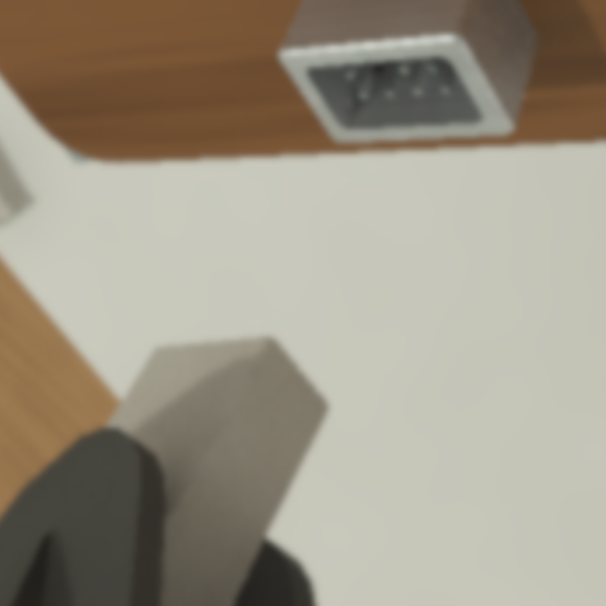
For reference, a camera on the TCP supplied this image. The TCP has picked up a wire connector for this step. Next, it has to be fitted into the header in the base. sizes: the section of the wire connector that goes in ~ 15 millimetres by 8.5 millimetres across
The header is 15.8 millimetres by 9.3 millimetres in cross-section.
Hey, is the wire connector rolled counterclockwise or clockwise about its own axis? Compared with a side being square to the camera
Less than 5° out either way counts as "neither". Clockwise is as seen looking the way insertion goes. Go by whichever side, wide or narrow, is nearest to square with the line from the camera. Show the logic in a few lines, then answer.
Across its tip, its midline runs from (210, 339) to (270, 410)
Square to the camera, that would run from (196, 346) to (285, 403)
So it's rolled about 33° clockwise
Answer: Clockwise
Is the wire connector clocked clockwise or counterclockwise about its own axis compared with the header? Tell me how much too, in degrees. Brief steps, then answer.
Across its tip, its midline runs from (210, 339) to (270, 410)
Matched to the header, that would run from (218, 339) to (262, 410)
So it's rolled about 13° counterclockwise
Answer: Counterclockwise, 13°
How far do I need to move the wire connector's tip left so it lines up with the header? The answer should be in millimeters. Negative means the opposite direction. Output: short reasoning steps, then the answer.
Tip at (240, 375), header at (392, 94)
Gap along the axis ≈ 29.8 mm
Pushed straight in, it lands at (347, 98)
Its miss has a component of 41.2 px left
Scale that way ≈ 10.56 px/mm
Offset = 41.2 / 10.56 = 3.9 mm
Answer: -3.9
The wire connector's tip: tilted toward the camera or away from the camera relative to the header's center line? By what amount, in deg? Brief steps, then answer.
If it were straight, the wire connector would be seen about 65° from end-on
It's seen about 63° from end-on
Its rear end leans 65 - 63 = 2° toward the camera, so its tip points away from the camera
Answer: Away, 2°
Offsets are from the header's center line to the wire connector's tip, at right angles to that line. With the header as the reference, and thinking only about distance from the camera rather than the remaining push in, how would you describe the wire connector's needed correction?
Closer to the camera
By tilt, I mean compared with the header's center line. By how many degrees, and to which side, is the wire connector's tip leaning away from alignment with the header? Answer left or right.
8 degrees, right
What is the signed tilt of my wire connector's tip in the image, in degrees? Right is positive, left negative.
8°
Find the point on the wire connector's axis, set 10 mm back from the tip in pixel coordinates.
(181, 480)
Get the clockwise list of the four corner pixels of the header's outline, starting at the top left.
(301, 67), (447, 55), (487, 123), (343, 130)
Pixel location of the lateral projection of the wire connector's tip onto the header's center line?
(291, 377)
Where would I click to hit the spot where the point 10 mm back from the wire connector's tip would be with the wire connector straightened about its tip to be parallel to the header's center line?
(196, 490)
